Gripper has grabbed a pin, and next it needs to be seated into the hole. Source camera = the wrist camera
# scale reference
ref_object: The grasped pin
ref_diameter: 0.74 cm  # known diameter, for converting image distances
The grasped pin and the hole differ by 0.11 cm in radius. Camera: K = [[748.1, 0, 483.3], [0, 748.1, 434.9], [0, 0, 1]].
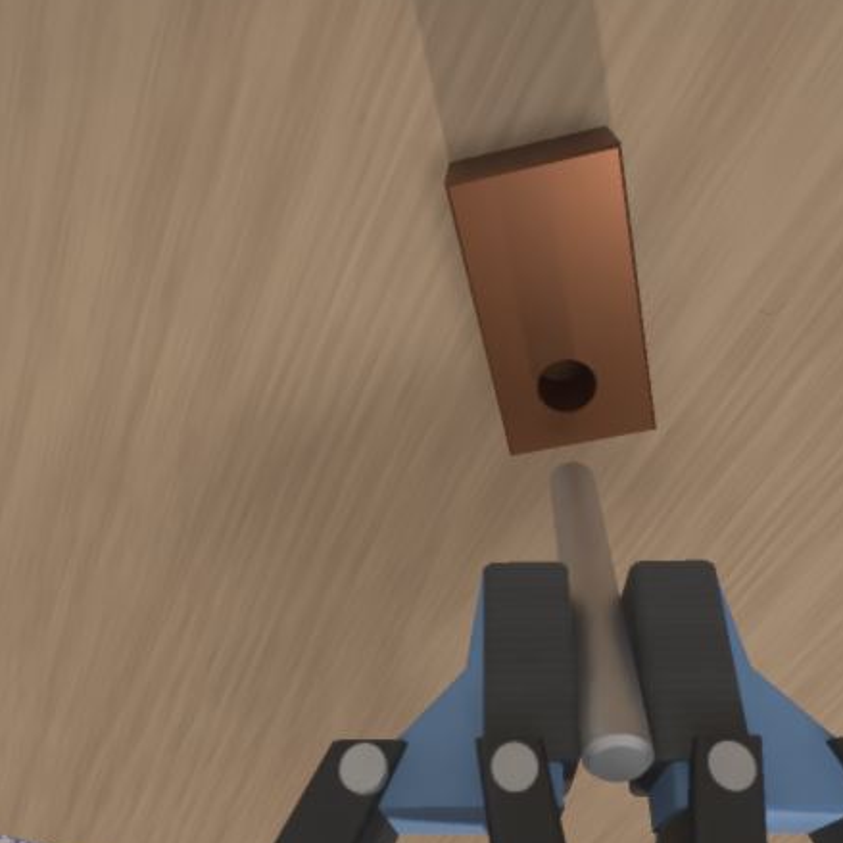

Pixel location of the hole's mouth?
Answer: [567, 387]

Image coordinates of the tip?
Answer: [571, 478]

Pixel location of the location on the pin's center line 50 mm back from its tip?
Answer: [615, 745]

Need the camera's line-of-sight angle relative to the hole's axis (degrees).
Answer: 27°

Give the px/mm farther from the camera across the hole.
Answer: 5.4

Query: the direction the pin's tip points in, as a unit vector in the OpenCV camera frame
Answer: [0.01, -0.51, 0.86]

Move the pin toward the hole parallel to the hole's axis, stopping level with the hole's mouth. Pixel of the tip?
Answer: [567, 450]

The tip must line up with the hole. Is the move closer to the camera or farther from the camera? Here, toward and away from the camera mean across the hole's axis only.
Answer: closer

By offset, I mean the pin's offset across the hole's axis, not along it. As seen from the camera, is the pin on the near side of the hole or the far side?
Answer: far

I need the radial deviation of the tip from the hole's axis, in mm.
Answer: 12.1 mm
